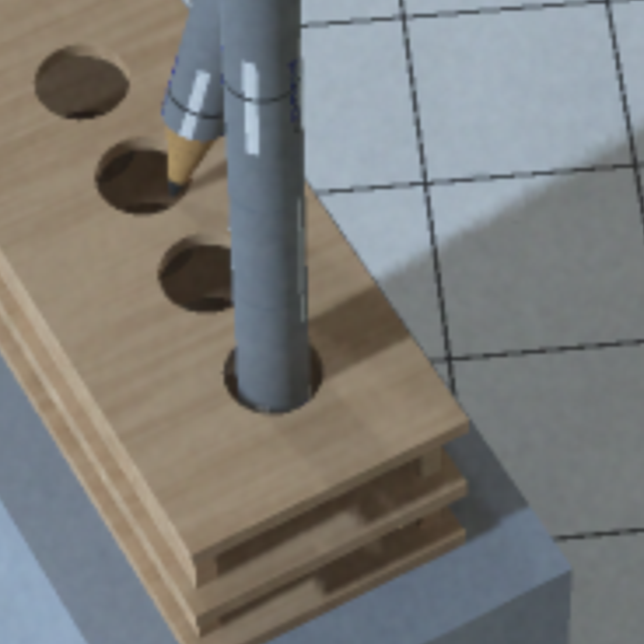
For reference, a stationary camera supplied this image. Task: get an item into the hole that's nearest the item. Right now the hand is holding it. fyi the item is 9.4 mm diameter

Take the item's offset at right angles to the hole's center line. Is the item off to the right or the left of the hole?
It's off to the right.
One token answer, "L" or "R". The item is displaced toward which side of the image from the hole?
R
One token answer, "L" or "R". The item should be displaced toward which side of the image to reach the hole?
L
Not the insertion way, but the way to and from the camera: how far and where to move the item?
3.9 mm farther from the camera
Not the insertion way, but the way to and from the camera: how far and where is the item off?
3.9 mm too close to the camera
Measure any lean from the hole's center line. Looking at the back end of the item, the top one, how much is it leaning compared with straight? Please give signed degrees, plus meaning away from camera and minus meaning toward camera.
+9.9°
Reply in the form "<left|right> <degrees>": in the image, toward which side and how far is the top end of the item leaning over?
right 14.8
